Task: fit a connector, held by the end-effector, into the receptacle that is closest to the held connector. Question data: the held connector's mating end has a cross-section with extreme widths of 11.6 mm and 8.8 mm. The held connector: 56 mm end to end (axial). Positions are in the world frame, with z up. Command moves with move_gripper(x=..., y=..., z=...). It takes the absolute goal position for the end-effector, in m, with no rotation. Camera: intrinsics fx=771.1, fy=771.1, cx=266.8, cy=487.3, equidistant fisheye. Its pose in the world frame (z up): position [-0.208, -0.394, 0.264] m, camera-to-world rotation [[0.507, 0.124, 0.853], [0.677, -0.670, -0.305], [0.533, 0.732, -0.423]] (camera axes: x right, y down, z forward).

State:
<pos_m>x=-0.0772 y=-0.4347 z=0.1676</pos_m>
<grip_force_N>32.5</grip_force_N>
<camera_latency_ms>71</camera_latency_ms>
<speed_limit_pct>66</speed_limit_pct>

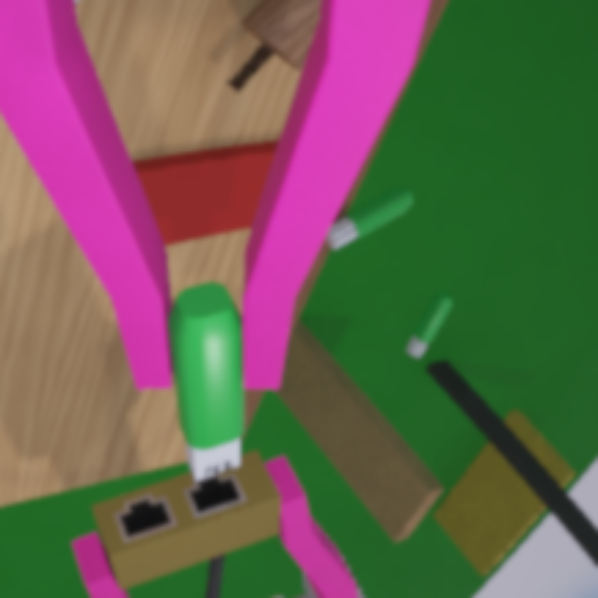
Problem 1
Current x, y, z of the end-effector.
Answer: x=-0.0772 y=-0.4347 z=0.1676
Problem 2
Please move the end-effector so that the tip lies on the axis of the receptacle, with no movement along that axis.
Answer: move_gripper(x=-0.0773, y=-0.4348, z=0.1675)
